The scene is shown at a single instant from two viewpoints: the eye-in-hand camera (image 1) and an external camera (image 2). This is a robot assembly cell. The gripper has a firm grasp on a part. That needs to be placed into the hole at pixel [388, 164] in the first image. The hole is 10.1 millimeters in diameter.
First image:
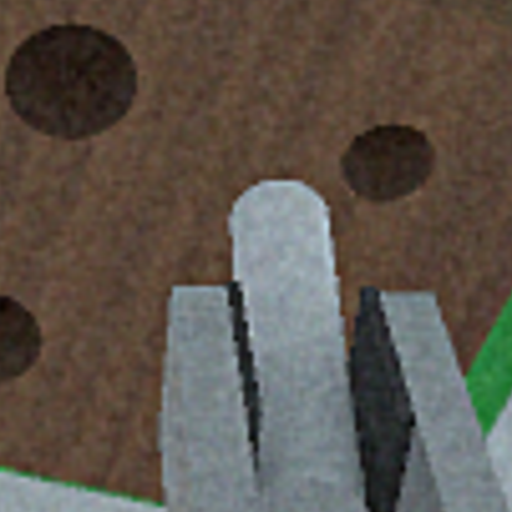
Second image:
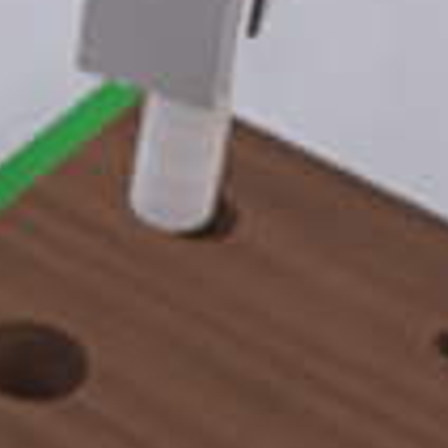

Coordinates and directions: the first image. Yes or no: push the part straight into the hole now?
No. Tilt the part's rear end 5 degrees right, pivoting on its tip. Shift the part 12.4 mm right and 5.1 mm farther from the camera. Then push it straight in.
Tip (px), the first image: (279, 218)
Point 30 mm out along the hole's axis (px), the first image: (453, 336)
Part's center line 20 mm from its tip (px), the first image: (290, 349)
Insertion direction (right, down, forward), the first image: [0.01, -0.48, 0.88]
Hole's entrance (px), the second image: (198, 213)
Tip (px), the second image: (171, 201)
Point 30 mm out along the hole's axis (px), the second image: (228, 18)
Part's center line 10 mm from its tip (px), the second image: (182, 140)
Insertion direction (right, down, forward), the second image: [-0.02, 0.80, 0.60]
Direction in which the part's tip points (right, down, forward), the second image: [-0.02, 0.74, 0.67]
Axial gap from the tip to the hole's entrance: 11.8 mm
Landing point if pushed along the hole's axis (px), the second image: (160, 276)
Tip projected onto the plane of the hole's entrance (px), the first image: (265, 158)
